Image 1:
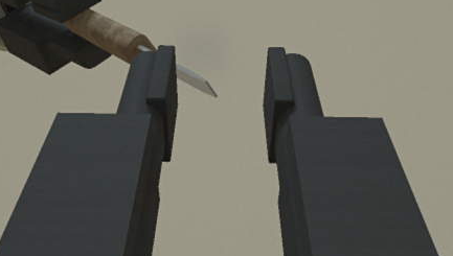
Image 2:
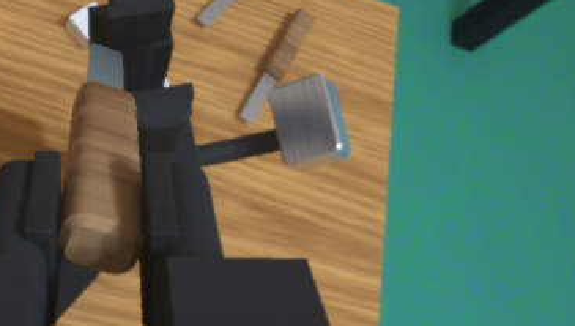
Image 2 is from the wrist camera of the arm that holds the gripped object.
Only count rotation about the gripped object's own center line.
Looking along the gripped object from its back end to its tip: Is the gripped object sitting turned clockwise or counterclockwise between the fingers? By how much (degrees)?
Clockwise, 18°
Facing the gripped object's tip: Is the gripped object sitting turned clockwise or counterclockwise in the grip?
Counterclockwise
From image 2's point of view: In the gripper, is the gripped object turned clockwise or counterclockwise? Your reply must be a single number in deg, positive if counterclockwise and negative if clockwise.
-18
